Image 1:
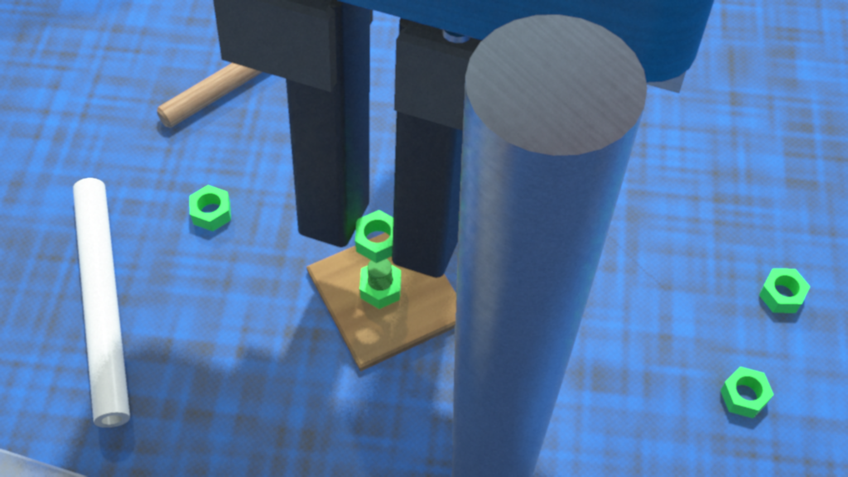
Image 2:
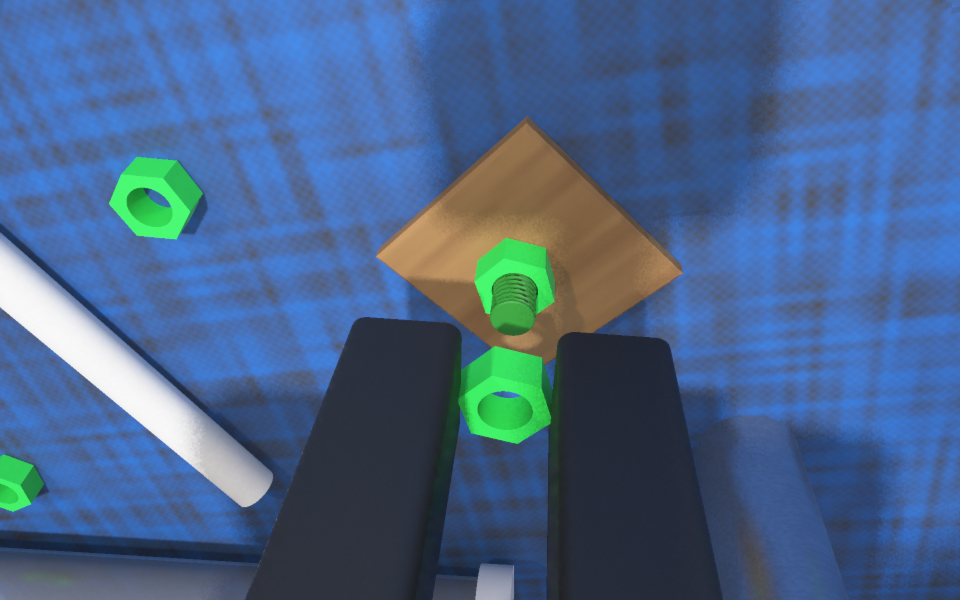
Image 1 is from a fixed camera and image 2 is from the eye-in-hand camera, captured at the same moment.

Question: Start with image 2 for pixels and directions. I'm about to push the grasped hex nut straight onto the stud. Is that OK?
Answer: Yes. It's lined up and straight, so push it straight on.
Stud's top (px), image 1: [379, 267]
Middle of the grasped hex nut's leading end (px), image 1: [378, 242]
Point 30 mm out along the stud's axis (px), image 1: [375, 196]
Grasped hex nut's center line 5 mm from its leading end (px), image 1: [377, 231]
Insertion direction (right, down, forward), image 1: [0.00, 0.53, 0.85]
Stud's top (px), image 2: [512, 319]
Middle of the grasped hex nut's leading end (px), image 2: [507, 379]
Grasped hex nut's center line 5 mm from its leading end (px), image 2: [505, 410]
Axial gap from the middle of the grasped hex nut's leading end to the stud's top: 11.0 mm
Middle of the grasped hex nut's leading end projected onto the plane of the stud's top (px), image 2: [512, 319]
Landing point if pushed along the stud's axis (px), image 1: [379, 267]
